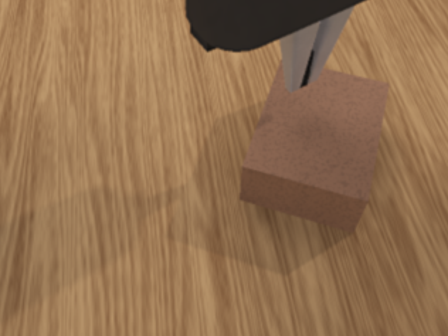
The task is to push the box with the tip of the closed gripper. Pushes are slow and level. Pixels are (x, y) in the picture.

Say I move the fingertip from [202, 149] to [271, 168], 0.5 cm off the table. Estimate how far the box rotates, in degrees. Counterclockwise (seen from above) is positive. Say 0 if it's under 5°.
14
